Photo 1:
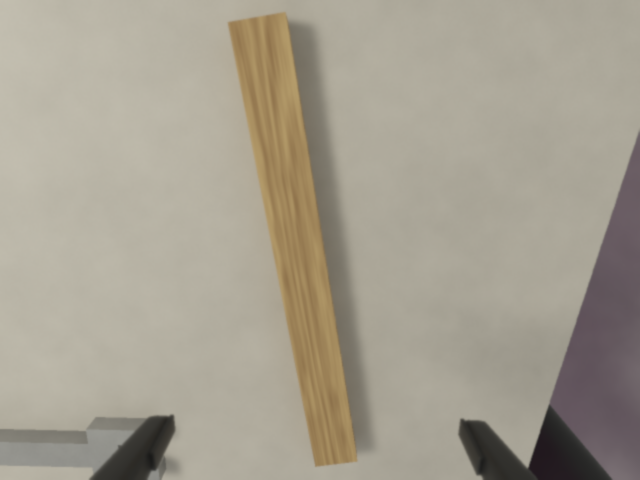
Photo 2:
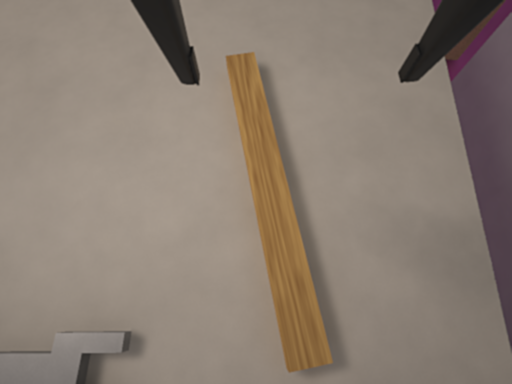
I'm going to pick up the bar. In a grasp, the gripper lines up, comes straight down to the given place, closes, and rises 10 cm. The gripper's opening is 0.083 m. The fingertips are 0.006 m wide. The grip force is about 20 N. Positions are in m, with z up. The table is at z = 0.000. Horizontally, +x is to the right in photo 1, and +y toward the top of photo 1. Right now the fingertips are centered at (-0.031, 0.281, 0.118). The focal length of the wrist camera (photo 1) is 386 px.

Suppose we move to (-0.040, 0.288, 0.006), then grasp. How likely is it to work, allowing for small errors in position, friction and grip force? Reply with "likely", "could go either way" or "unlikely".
likely
